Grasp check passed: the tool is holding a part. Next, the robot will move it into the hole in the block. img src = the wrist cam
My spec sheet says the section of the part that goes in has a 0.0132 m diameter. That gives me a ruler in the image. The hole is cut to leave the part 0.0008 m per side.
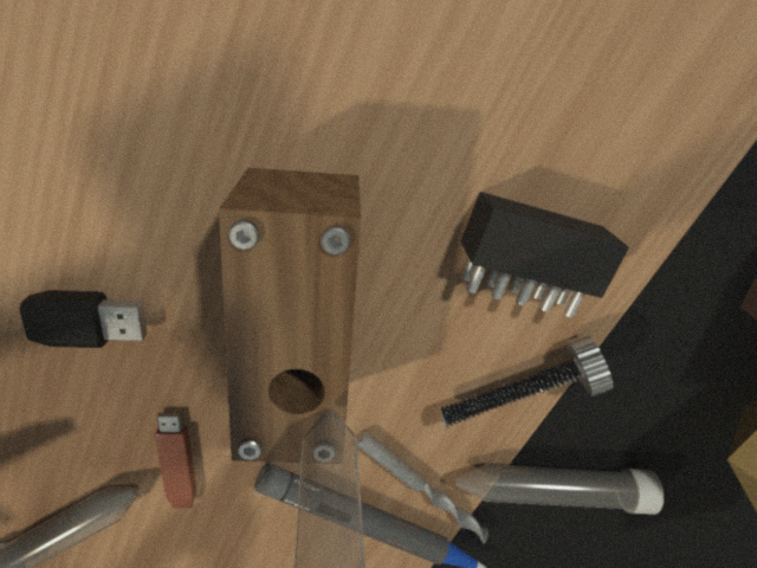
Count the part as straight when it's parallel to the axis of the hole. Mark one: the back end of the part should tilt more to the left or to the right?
left

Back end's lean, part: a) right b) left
a

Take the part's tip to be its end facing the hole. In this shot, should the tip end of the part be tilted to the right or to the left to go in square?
It should be tilted to the right.

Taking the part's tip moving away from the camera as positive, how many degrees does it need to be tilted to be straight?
-3°

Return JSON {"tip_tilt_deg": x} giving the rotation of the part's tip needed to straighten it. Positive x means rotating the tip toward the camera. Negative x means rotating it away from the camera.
{"tip_tilt_deg": 3}

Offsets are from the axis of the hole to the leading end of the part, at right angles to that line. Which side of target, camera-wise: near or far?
Far.

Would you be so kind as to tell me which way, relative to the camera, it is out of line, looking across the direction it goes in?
Away from the camera

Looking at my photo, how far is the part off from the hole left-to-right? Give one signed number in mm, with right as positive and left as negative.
+9 mm
